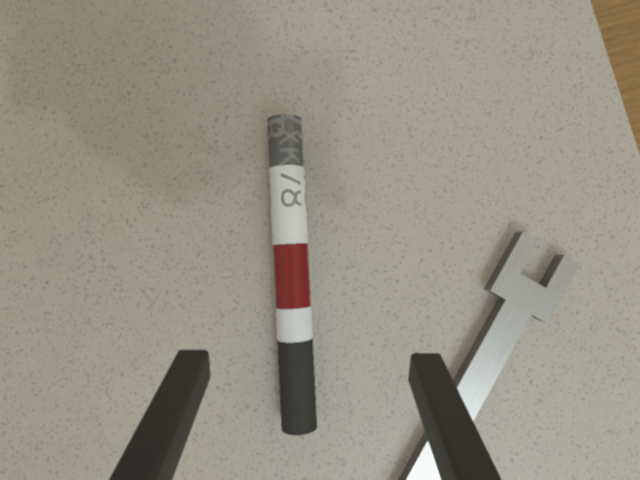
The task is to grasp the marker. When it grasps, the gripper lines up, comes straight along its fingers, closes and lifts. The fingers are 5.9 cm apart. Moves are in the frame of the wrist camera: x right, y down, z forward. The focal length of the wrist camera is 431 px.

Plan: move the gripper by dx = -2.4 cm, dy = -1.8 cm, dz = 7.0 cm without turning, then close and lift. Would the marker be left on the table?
No

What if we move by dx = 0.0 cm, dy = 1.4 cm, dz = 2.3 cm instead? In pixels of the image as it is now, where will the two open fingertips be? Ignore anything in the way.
(226, 386) and (395, 388)

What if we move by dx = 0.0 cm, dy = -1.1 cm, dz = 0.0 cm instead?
(210, 327) and (409, 330)
